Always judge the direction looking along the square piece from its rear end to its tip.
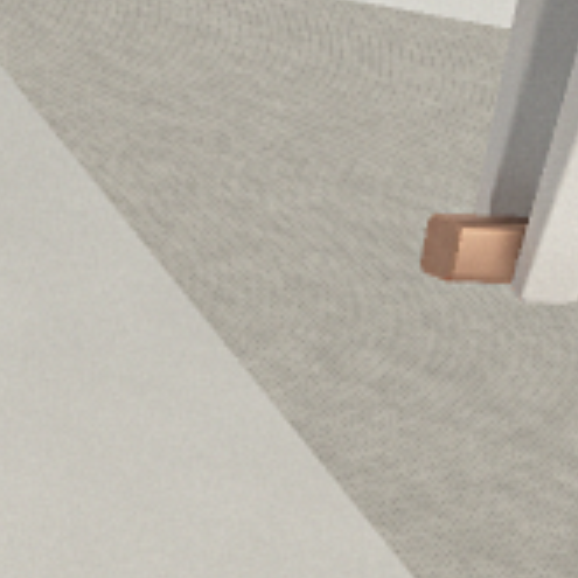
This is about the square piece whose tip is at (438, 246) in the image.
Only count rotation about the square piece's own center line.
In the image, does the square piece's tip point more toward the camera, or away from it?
Toward
